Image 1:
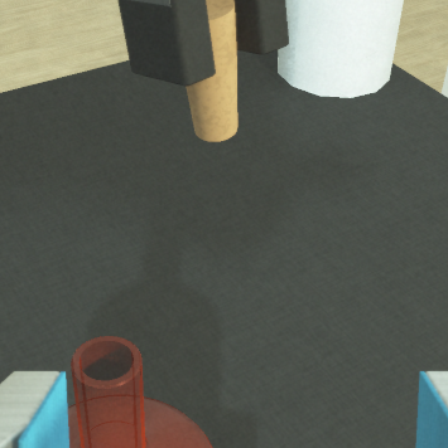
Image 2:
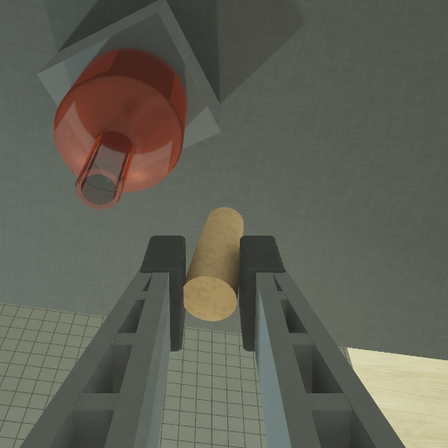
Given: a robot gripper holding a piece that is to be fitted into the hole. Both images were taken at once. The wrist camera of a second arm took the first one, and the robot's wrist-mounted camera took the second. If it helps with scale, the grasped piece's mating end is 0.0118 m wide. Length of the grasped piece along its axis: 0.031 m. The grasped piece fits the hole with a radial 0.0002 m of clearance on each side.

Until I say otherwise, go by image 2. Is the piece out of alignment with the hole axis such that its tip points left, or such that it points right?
Right
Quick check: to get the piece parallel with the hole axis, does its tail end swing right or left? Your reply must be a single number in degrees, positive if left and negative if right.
-8.0
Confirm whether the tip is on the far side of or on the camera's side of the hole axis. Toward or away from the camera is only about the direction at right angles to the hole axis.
Camera's side
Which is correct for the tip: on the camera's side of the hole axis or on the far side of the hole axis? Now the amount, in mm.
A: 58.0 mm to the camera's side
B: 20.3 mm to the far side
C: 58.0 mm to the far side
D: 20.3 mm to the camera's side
D
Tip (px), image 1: (216, 128)
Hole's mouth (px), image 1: (106, 360)
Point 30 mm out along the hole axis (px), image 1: (98, 260)
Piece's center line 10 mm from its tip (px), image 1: (212, 92)
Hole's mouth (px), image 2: (98, 189)
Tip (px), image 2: (225, 222)
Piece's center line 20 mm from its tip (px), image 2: (215, 268)
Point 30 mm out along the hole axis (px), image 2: (79, 240)
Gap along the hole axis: 38.8 mm
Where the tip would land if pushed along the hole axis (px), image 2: (222, 159)
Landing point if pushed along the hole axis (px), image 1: (211, 255)
